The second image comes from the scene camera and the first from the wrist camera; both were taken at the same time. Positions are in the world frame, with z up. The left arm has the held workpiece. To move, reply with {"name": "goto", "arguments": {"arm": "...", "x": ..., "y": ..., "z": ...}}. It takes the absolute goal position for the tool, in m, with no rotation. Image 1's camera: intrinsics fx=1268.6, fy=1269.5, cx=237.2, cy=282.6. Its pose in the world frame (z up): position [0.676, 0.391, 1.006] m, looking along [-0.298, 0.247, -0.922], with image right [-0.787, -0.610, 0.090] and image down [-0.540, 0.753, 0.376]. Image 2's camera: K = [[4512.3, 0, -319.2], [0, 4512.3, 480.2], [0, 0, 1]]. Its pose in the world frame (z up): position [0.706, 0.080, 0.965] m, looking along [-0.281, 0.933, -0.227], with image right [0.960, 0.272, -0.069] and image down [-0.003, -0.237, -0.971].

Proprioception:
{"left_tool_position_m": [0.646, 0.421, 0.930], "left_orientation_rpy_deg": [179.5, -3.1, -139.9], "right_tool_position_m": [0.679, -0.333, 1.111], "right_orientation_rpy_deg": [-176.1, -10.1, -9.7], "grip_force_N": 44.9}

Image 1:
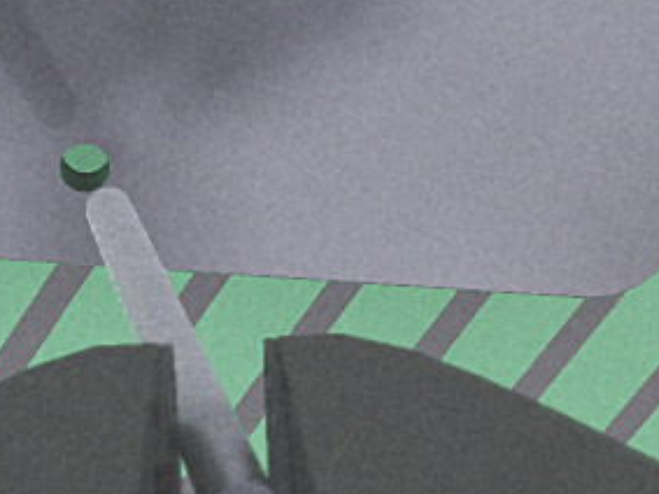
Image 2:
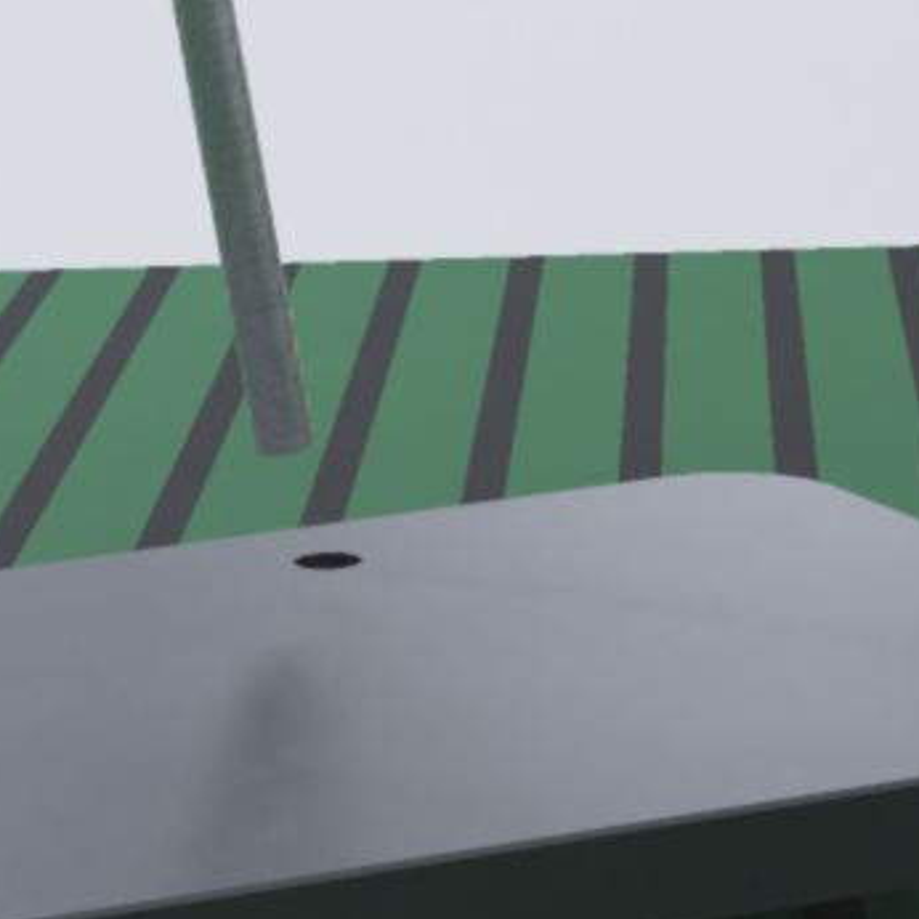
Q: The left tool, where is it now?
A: [0.646, 0.421, 0.930]

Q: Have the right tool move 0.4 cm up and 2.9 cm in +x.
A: {"name": "goto", "arguments": {"arm": "right", "x": 0.708, "y": -0.333, "z": 1.115}}

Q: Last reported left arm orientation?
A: [179.5, -3.1, -139.9]

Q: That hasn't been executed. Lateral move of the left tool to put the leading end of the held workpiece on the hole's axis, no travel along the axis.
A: {"name": "goto", "arguments": {"arm": "left", "x": 0.649, "y": 0.421, "z": 0.930}}
